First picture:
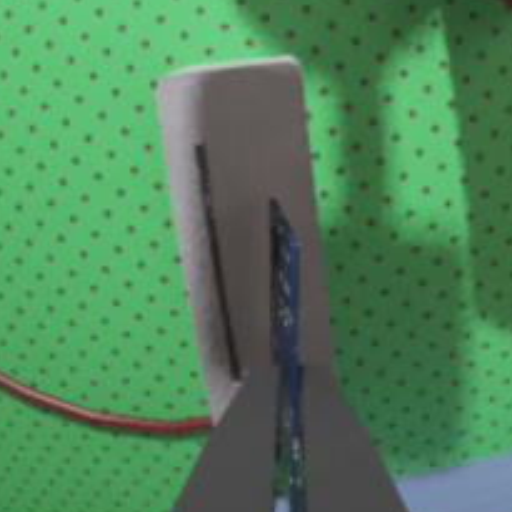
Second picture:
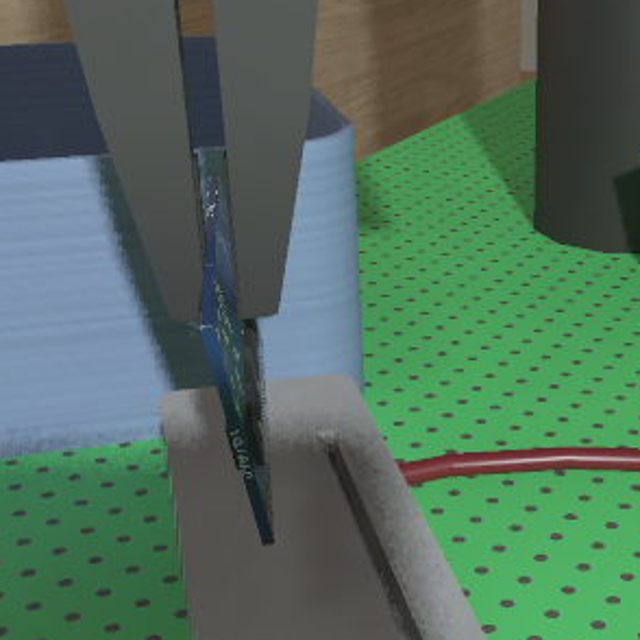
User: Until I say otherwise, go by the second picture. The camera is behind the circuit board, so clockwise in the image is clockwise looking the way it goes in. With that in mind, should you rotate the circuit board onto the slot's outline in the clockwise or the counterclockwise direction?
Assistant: Rotate it in the counterclockwise direction.
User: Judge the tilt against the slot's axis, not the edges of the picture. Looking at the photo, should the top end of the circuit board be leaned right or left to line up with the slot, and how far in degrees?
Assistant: Right, 9.4°
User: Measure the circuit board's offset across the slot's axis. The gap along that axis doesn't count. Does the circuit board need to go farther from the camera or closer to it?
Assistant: Closer to the camera, by 9.0 mm.
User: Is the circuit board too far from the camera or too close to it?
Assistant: Too far from the camera, by 9.0 mm.
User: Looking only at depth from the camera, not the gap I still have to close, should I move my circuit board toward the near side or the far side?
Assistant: Toward the near side.
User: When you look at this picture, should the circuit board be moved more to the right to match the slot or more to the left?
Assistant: right
